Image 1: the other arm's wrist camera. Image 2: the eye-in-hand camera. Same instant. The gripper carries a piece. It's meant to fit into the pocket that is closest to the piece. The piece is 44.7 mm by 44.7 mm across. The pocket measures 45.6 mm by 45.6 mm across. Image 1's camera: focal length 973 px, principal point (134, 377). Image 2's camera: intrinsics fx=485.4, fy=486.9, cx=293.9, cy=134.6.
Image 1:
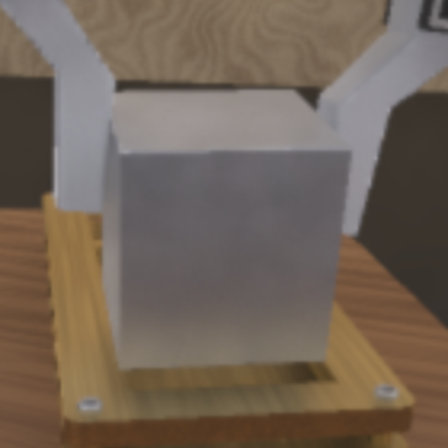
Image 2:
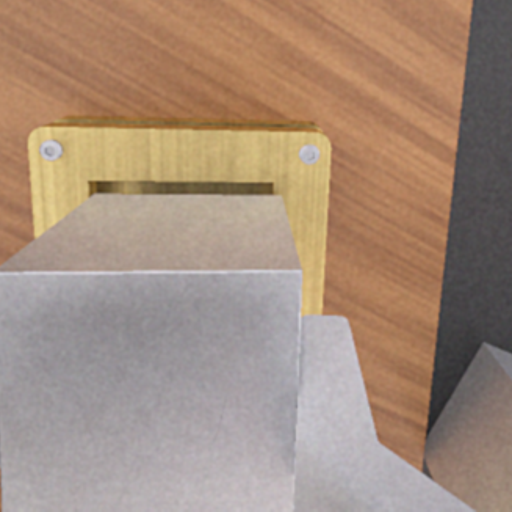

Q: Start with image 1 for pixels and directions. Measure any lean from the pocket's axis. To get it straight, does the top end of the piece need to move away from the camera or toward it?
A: Away

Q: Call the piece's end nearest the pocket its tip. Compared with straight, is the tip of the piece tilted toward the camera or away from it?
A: The tip is tilted 5° away from the camera.

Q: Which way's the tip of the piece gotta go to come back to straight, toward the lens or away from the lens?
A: Toward

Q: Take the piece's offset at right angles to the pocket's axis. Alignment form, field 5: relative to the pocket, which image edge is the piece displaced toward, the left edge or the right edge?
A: Left edge

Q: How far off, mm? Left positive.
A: 2.4 mm

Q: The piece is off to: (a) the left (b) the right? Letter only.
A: a

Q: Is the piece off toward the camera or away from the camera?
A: away from the camera
